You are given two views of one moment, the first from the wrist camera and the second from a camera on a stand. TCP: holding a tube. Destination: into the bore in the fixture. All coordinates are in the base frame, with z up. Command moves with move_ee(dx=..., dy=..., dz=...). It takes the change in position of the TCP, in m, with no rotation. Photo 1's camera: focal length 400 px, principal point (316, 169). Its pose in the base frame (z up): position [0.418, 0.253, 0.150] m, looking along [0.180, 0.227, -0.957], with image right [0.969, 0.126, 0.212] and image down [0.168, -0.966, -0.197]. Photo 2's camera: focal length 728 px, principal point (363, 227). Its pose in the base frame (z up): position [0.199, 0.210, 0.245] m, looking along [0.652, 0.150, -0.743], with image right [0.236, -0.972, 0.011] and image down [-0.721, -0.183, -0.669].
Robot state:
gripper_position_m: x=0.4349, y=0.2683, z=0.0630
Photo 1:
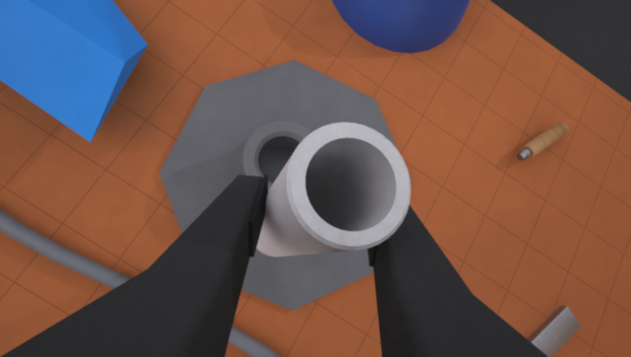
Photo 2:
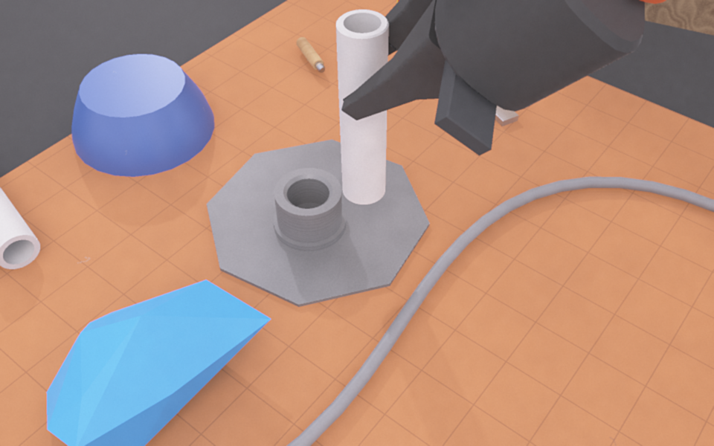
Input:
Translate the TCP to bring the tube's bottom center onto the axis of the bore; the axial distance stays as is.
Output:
move_ee(dx=-0.0001, dy=0.0275, dz=0.0000)
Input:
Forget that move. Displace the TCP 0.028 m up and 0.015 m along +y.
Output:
move_ee(dx=0.0000, dy=0.0150, dz=0.0280)
